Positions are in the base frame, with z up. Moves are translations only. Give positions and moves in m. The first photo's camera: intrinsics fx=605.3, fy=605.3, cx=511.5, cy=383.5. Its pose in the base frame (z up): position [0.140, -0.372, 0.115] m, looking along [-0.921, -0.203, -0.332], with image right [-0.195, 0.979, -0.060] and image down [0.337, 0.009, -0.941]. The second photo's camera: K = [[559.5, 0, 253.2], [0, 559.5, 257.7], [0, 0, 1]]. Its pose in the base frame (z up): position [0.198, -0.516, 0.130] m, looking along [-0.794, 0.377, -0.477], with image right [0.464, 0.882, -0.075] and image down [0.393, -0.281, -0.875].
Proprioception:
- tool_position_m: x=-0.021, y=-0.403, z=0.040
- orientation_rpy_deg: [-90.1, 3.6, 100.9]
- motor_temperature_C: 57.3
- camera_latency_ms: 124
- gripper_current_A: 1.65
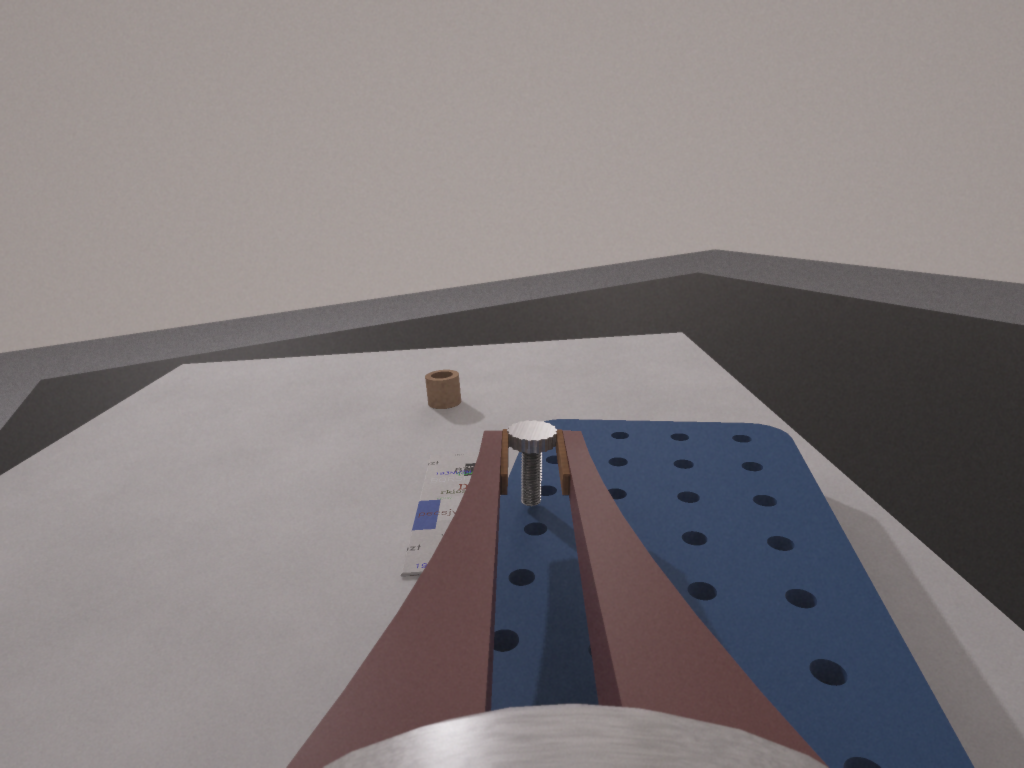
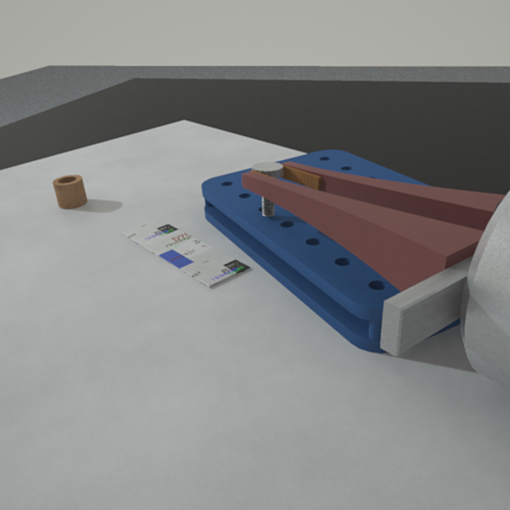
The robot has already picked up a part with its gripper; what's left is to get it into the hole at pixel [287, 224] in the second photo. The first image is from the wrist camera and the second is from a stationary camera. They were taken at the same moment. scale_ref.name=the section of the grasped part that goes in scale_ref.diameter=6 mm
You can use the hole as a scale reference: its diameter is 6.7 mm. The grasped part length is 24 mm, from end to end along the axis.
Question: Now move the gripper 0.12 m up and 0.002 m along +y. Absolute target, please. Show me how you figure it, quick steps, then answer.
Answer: Now at x=-0.021, y=-0.403, z=0.040
Move by x=0.000, y=0.002, z=0.120
x: -0.021 + 0.000 = -0.021
y: -0.403 + 0.002 = -0.401
z: 0.040 + 0.120 = 0.160
Final answer: x=-0.021, y=-0.401, z=0.160
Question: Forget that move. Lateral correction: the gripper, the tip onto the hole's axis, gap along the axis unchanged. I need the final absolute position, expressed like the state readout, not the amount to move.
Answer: x=-0.009, y=-0.400, z=0.040
